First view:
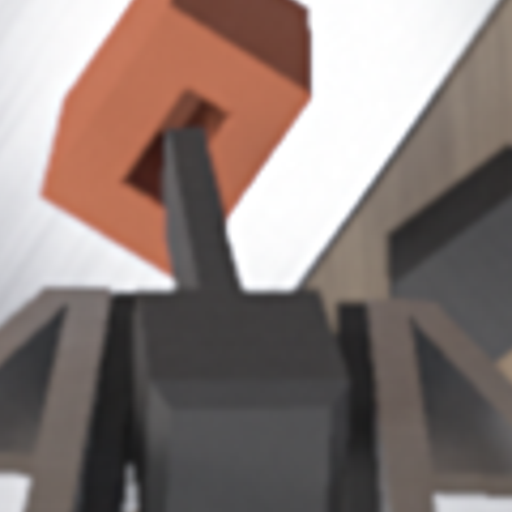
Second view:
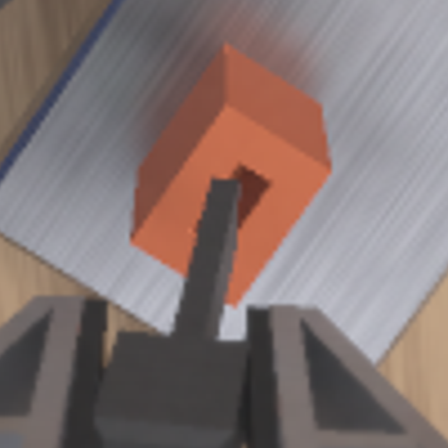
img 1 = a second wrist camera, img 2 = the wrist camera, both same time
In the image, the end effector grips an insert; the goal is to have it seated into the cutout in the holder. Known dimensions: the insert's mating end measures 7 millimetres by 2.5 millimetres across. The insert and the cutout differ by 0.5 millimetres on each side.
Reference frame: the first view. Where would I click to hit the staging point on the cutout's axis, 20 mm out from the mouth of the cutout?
[162, 276]
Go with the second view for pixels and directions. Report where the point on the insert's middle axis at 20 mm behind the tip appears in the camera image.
[199, 320]
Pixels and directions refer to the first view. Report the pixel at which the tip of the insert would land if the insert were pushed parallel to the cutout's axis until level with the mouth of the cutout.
[185, 159]
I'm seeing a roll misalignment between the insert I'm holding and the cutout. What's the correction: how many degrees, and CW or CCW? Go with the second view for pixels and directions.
31° CW
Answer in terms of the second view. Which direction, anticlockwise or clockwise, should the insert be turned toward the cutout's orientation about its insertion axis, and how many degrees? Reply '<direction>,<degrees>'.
clockwise,31
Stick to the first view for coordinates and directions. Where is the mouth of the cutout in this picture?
[176, 148]
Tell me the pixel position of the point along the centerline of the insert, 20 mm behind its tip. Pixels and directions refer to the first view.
[208, 293]
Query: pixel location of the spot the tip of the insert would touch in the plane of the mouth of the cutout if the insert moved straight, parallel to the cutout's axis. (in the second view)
[224, 199]
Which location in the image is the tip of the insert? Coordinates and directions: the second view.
[224, 212]
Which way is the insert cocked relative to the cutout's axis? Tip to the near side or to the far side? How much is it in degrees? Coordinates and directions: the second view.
3° to the near side
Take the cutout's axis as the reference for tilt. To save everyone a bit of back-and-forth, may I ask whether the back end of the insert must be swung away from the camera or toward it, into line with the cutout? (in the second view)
Toward
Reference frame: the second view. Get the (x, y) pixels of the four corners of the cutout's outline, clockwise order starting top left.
[238, 163], [270, 183], [222, 251], [190, 231]
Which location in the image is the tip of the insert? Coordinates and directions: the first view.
[183, 177]
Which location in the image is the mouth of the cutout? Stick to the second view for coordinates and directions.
[230, 207]
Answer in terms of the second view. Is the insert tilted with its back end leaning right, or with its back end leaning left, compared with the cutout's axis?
left
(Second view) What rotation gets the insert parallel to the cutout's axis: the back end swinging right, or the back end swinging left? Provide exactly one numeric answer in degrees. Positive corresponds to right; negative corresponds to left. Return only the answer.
6
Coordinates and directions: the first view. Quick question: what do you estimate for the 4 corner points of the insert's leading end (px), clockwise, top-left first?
[166, 125], [204, 125], [201, 229], [162, 228]
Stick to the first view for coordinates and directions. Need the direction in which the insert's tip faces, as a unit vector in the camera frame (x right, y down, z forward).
[-0.08, -0.14, 0.99]
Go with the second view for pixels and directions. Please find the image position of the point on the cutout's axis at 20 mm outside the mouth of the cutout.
[233, 301]
